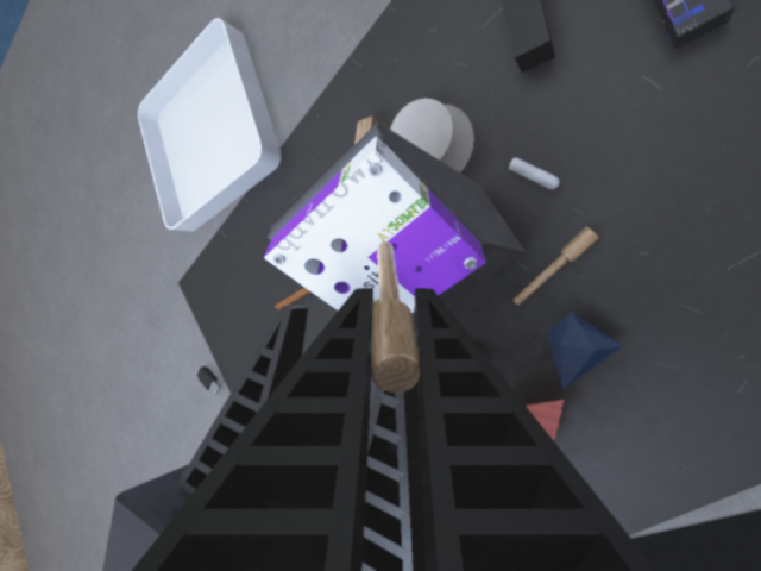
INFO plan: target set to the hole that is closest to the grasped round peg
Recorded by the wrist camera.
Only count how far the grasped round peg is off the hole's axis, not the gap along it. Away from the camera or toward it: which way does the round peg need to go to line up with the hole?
toward
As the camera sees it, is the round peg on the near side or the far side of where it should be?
the far side
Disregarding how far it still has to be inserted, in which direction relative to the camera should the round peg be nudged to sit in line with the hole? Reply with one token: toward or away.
toward
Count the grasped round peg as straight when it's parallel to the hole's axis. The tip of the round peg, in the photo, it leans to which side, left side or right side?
left
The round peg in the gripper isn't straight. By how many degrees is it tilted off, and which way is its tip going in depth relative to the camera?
11°, tip away from the camera
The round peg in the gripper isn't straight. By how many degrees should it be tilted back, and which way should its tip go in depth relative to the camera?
11°, tip toward the camera
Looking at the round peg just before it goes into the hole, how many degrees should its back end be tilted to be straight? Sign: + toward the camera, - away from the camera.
-11°
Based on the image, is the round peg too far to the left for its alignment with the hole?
Yes
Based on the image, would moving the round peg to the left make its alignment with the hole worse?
Yes
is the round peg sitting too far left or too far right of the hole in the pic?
too far left
